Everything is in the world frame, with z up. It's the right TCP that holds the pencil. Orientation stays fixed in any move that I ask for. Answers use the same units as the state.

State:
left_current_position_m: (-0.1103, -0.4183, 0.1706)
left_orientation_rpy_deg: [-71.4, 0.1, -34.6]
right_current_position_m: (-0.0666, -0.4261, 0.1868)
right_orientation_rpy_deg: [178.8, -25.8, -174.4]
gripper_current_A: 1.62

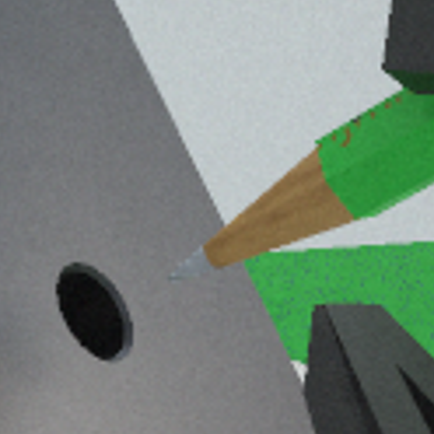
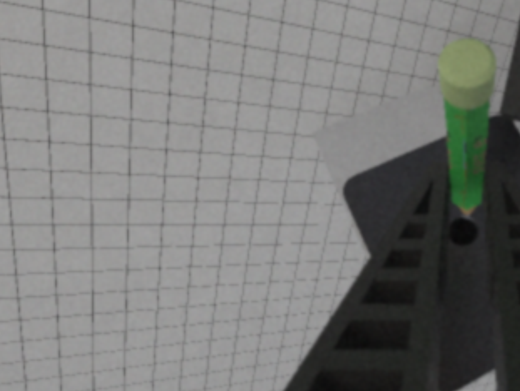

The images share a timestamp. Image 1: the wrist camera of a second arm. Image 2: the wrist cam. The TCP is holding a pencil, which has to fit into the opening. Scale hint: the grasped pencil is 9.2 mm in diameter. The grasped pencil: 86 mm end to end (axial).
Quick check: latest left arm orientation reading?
[-71.4, 0.1, -34.6]
